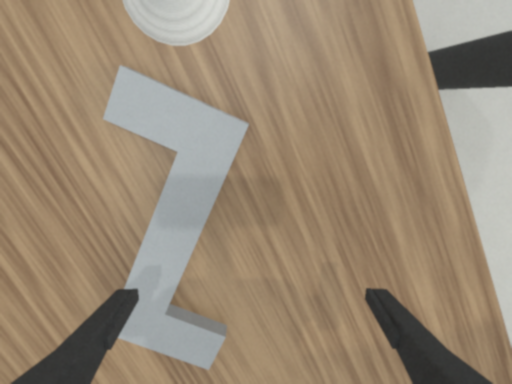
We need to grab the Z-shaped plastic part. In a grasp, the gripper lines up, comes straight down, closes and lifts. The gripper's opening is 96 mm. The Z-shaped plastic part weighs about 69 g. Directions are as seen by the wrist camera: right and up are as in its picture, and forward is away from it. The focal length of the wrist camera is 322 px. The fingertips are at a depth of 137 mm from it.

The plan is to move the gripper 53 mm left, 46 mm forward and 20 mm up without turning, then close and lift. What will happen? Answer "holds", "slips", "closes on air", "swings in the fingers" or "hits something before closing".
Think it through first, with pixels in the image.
Open fingertips: (75, 231) and (244, 231)
Their height above the table: 13 mm
Way in: clear.
Between the pads: nothing. They close 2 mm short of it.
Answer: closes on air

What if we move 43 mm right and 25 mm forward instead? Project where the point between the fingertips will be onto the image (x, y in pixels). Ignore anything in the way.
(338, 277)

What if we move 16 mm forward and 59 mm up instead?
(252, 157)

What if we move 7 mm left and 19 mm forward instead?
(238, 281)
